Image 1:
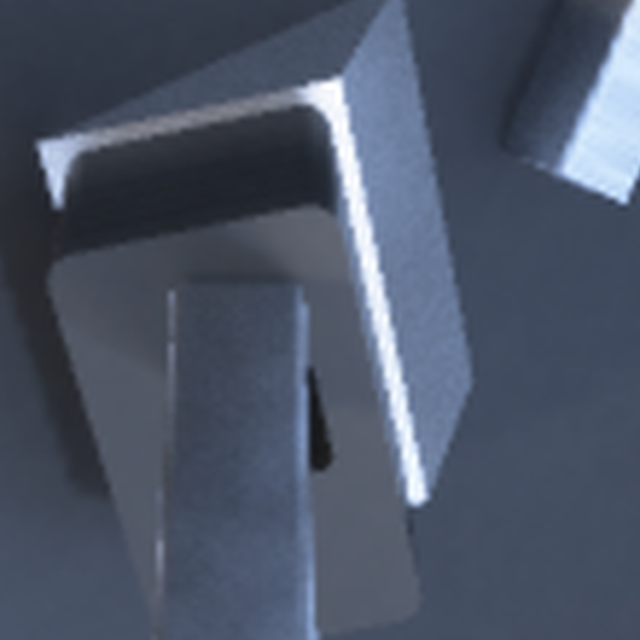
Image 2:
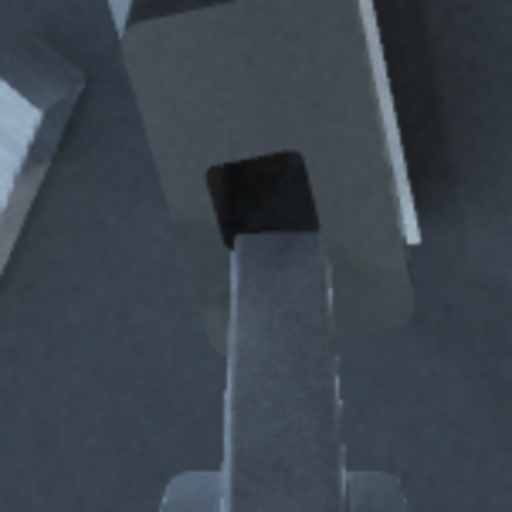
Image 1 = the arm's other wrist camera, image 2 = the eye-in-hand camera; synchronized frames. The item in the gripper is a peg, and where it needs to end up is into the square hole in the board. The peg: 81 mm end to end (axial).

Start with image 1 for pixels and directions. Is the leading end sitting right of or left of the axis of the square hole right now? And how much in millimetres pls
Left, 2.1 mm
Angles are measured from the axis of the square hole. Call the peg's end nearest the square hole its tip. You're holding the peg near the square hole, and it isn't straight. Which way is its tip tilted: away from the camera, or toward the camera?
toward
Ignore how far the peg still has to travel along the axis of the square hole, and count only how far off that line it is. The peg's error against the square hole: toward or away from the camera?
Toward
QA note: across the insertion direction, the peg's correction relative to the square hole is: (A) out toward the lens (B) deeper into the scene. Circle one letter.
B
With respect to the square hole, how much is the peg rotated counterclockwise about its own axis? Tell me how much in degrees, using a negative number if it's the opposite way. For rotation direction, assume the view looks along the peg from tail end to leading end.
-13
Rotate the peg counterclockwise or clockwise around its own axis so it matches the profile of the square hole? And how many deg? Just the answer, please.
Counterclockwise, 13°
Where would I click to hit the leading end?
x=238, y=336
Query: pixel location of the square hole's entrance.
x=260, y=427
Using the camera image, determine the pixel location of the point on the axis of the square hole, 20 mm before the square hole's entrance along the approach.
x=263, y=537
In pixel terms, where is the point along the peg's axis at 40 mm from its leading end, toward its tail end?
x=235, y=594
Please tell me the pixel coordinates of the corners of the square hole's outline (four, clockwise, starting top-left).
x=182, y=385, x=311, y=359, x=336, y=468, x=212, y=491
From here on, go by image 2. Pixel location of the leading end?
x=280, y=275
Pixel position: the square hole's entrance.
x=263, y=201
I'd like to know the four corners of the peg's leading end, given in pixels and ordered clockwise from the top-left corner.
x=233, y=233, x=328, y=232, x=326, y=316, x=234, y=316
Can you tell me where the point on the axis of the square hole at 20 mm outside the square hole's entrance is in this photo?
x=261, y=279
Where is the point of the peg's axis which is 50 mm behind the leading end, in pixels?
x=283, y=484
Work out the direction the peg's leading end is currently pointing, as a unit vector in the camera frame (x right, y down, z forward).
[-0.01, -0.51, 0.86]
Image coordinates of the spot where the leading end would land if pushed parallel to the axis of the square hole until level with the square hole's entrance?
x=280, y=273
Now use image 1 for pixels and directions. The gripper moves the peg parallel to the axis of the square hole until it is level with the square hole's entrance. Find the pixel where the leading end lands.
x=238, y=333
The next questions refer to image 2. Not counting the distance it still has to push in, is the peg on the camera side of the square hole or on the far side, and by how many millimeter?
On the far side, 11.0 mm.
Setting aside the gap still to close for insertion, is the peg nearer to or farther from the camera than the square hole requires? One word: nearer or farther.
farther
